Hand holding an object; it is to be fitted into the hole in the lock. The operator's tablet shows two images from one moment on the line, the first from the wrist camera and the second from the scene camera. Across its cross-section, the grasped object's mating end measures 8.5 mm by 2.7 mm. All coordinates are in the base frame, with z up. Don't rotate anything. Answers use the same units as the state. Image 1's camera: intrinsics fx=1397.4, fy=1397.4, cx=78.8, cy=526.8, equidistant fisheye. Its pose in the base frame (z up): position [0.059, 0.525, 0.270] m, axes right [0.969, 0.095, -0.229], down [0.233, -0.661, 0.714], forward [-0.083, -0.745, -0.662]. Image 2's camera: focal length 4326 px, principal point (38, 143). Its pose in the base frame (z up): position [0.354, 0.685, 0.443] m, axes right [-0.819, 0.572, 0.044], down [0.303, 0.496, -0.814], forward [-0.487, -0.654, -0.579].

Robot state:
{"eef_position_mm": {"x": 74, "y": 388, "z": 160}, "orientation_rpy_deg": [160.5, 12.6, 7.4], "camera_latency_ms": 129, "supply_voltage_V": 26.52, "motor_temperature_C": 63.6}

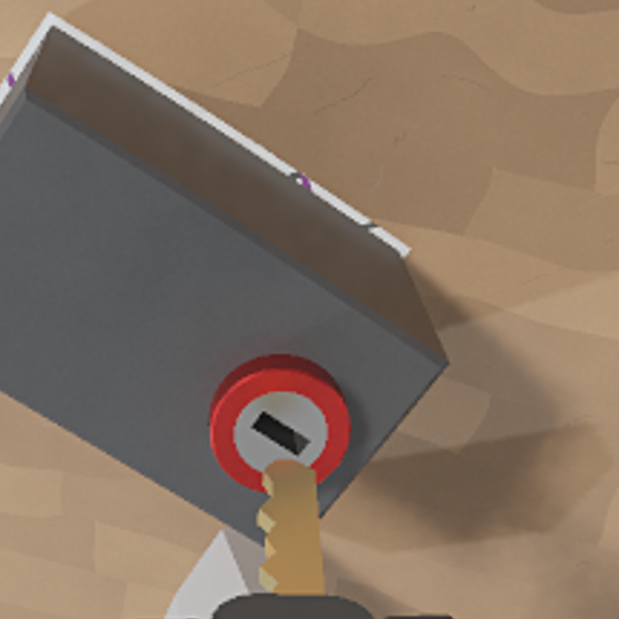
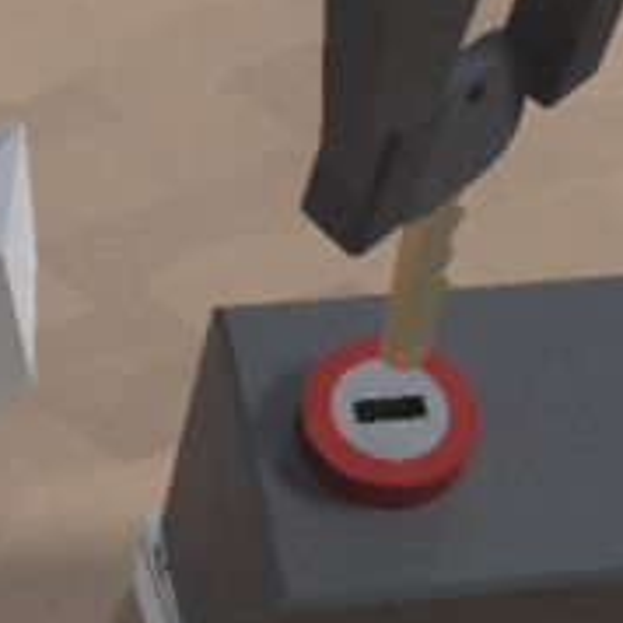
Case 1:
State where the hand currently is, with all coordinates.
{"x": 74, "y": 388, "z": 160}
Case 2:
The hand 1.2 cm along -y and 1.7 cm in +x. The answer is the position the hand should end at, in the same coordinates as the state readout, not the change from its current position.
{"x": 91, "y": 376, "z": 160}
